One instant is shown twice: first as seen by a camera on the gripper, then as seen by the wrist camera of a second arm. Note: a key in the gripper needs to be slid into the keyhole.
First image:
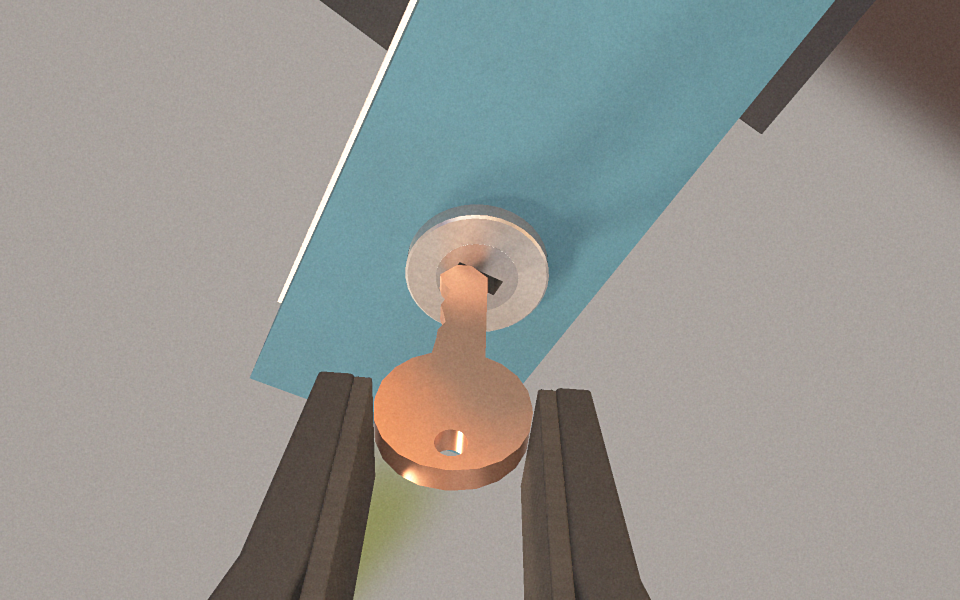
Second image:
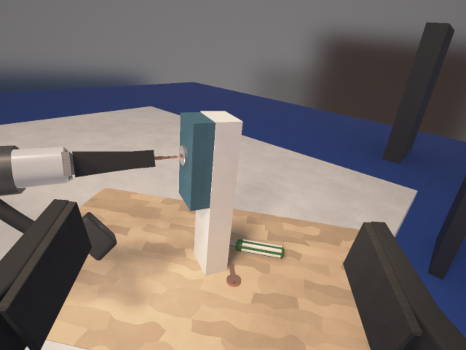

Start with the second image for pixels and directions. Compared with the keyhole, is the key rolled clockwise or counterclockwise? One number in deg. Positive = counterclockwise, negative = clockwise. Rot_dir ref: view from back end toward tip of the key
24
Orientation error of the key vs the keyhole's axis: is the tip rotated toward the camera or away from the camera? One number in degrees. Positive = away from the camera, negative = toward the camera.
0
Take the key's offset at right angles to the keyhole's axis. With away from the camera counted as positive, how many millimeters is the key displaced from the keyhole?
-2 mm
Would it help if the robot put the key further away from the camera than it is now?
Yes
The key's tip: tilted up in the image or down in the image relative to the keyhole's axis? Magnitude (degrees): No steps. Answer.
0°
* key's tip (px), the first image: [464, 272]
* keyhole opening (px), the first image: [476, 278]
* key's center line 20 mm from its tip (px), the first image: [457, 355]
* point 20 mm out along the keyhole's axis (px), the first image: [473, 361]
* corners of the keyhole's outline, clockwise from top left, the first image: [459, 261], [503, 281], [493, 295], [450, 276]
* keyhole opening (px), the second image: [181, 155]
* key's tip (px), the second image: [182, 156]
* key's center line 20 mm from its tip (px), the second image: [164, 157]
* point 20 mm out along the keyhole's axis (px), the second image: [164, 156]
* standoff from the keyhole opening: 0 mm
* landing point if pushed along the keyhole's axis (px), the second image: [182, 156]
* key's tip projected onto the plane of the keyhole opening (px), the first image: [464, 271]
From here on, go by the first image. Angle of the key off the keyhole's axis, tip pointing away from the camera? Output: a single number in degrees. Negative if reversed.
0
